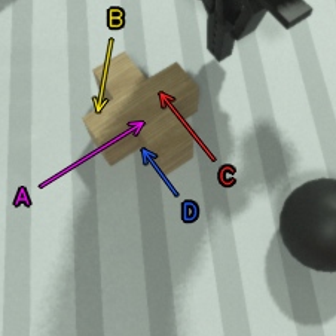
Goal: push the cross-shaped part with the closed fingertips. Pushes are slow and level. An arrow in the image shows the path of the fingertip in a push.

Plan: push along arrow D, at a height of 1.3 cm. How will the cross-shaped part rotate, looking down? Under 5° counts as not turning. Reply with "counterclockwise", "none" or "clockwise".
clockwise
